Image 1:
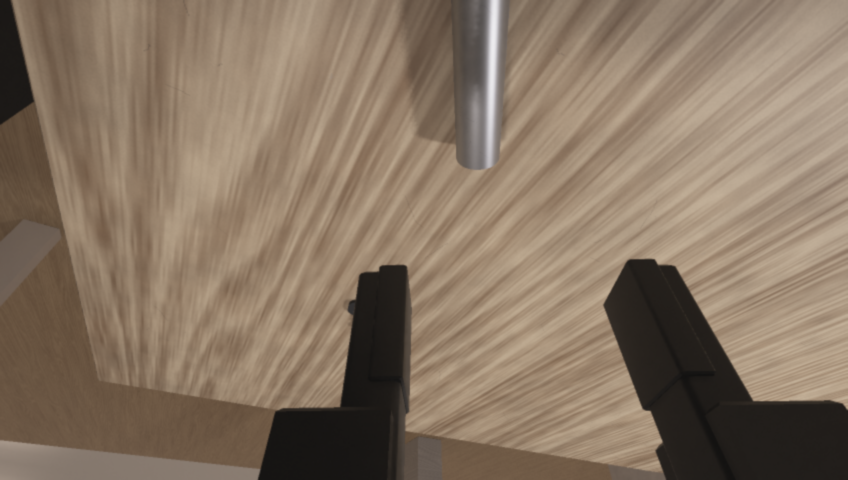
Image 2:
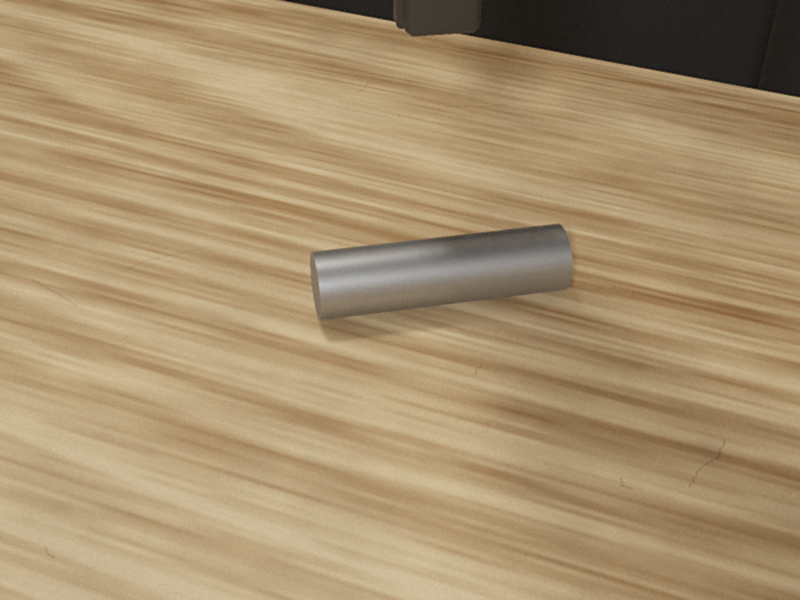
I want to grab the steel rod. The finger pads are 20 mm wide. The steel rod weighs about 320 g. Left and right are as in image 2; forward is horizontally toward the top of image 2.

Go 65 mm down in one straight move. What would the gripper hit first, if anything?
Nothing
